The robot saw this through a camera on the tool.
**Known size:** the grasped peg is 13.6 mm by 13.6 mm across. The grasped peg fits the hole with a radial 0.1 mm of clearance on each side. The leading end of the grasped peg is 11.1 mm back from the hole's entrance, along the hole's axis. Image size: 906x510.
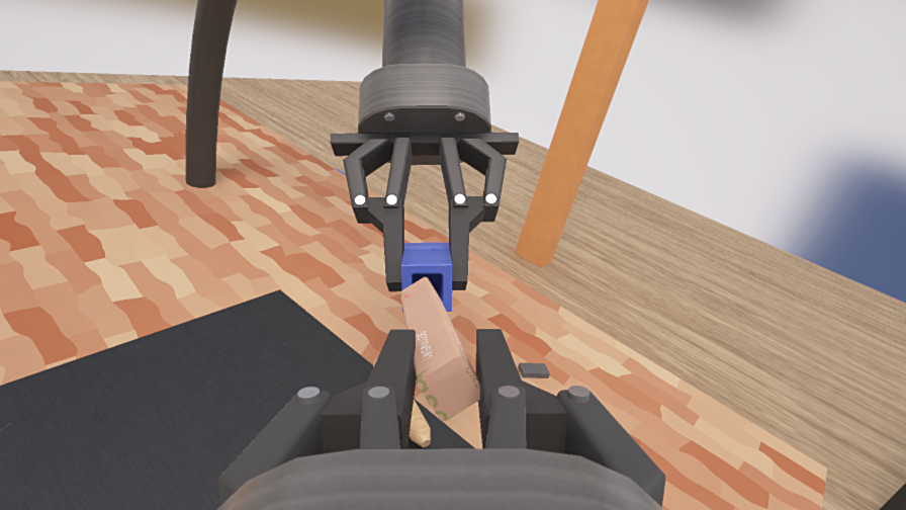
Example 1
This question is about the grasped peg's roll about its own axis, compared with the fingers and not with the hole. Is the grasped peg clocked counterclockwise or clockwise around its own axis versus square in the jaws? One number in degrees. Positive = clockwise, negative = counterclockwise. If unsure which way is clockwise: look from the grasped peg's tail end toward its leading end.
-30
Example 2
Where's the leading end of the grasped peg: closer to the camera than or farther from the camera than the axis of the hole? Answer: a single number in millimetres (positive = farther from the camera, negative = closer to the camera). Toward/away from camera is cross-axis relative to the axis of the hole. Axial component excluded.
0.2
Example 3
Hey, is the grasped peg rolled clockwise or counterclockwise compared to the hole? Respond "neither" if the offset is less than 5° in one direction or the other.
Counterclockwise
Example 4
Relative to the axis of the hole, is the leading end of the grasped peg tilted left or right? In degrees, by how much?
6° left
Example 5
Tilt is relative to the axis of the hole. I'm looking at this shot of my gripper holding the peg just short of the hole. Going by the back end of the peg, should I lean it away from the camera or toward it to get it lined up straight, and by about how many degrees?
Away from the camera, 4°
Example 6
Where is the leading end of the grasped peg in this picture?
(420, 297)
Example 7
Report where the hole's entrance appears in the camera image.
(427, 288)
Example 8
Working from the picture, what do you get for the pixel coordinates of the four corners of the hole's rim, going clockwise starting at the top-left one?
(411, 274), (442, 273), (442, 303), (411, 303)
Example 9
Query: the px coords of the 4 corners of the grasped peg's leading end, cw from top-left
(398, 292), (426, 275), (442, 302), (415, 318)
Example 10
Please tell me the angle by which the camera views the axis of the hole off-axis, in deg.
18
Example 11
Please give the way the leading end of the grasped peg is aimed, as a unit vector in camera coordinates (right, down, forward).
[-0.15, -0.18, 0.97]
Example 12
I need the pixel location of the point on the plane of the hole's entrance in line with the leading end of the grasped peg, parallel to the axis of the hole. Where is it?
(421, 289)
